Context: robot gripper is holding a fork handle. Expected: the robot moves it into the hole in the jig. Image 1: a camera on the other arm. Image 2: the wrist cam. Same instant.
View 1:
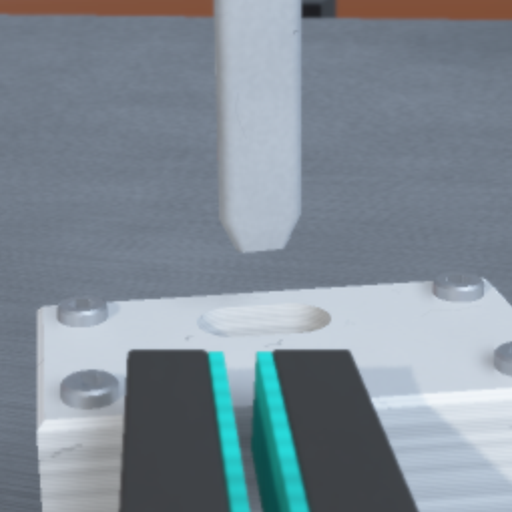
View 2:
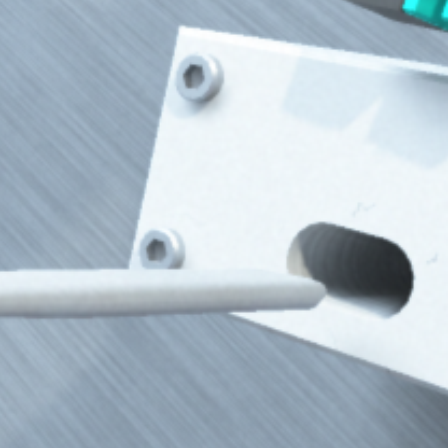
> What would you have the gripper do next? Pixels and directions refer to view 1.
Roll the fork handle 6° clockwise, as seen from its back end. Then push it straight in.
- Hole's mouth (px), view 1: (263, 319)
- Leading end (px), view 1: (260, 248)
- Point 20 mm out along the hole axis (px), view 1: (261, 152)
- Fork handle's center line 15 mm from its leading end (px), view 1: (258, 121)
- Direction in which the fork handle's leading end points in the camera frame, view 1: [0.05, 0.96, 0.29]
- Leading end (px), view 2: (302, 288)
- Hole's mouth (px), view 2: (347, 270)
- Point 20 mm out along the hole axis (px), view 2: (241, 272)
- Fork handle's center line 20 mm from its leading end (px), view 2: (188, 290)
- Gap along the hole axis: 8 mm
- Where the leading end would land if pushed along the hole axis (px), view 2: (343, 287)
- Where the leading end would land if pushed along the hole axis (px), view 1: (261, 313)
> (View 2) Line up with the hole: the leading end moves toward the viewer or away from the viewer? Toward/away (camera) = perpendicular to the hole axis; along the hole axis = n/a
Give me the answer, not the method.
Toward
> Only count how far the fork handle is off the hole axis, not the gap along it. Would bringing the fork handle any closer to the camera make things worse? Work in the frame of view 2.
No
